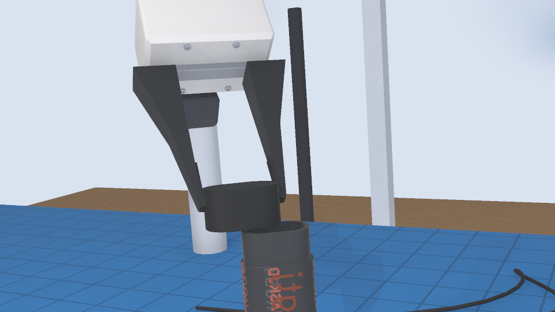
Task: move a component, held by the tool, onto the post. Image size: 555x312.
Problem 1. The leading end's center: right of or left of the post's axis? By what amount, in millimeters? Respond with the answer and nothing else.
Left, 19 mm
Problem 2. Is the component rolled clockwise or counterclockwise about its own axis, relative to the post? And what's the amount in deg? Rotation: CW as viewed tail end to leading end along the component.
Counterclockwise, 12°
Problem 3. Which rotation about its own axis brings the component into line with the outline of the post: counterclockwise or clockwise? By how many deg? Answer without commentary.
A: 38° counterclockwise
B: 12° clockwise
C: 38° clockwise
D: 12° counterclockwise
B
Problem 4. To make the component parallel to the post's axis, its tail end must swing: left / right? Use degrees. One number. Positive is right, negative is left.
0
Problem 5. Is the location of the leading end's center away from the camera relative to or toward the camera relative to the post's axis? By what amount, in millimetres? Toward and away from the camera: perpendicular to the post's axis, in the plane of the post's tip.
Can't tell exactly from this view: somewhere between 3 mm toward and 8 mm away. I'd look again from closer, or from another side.
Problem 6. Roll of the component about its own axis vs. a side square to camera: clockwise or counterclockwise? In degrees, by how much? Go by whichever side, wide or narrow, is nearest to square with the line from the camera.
Counterclockwise, 14°
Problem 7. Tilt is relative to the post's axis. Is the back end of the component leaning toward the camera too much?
No
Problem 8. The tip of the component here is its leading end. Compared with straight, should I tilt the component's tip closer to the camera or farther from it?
Farther from the camera.
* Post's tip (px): (275, 227)
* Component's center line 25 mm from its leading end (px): (240, 185)
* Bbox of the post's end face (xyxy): [240, 220, 309, 234]
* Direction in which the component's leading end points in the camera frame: [0.07, 0.99, 0.07]
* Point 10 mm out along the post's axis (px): (273, 211)
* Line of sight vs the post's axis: 76°
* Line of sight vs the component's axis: 80°
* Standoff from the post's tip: 1 mm
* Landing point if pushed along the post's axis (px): (243, 227)
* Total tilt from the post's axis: 3°
